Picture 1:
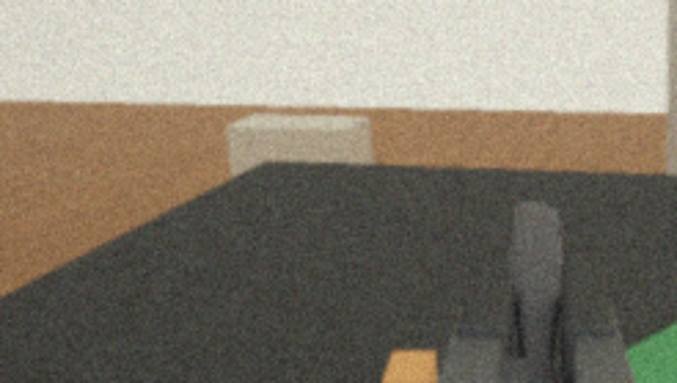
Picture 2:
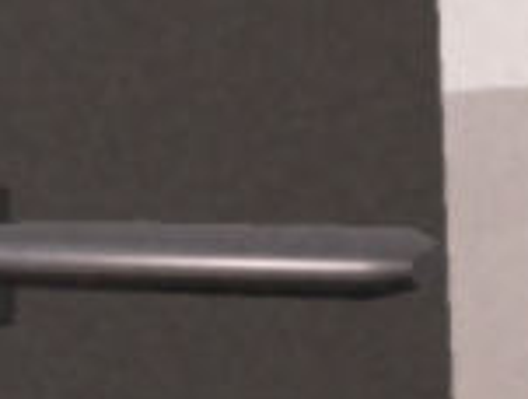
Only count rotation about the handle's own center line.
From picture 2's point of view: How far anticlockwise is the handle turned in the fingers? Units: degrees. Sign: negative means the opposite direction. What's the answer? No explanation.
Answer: 15
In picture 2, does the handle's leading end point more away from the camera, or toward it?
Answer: Toward
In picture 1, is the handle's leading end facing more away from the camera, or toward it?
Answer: Away
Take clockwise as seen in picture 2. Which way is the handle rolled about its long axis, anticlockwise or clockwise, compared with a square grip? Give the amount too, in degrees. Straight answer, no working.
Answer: 15° anticlockwise
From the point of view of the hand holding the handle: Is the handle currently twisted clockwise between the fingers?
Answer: Yes
